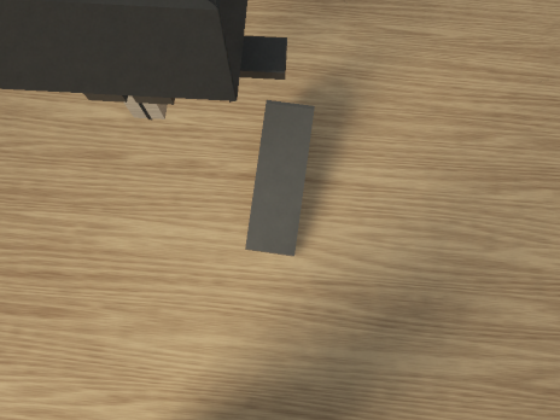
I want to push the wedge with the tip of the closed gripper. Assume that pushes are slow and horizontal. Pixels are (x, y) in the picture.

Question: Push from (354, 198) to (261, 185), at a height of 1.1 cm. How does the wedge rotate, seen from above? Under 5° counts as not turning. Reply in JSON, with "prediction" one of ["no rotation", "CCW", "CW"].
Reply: {"prediction": "CW"}
